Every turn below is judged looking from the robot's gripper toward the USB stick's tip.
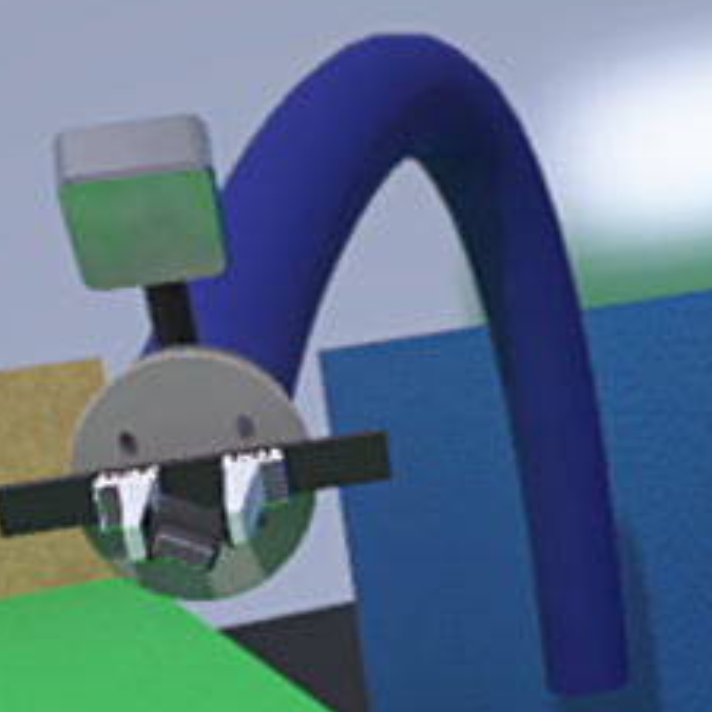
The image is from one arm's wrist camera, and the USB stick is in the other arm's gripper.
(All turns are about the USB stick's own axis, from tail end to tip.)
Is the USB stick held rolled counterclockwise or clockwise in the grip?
counterclockwise
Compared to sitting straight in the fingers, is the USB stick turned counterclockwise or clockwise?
counterclockwise
